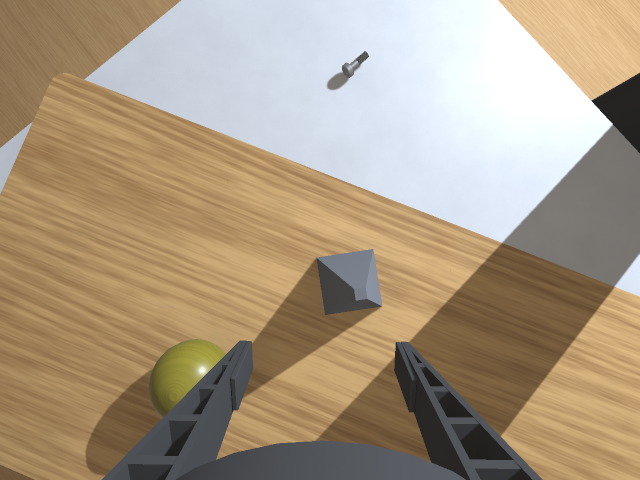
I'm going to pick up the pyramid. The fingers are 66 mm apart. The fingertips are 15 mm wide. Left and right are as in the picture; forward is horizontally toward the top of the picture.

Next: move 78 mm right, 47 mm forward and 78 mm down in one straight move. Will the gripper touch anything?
Yes

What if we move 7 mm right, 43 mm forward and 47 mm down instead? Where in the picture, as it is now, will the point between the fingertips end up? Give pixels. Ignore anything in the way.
(335, 261)

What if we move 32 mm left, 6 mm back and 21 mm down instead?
(264, 353)

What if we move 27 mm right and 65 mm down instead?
(364, 324)

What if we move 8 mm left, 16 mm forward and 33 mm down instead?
(310, 307)

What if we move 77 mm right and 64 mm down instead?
(438, 324)

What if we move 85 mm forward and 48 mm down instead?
(323, 194)

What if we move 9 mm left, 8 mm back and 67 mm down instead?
(310, 335)
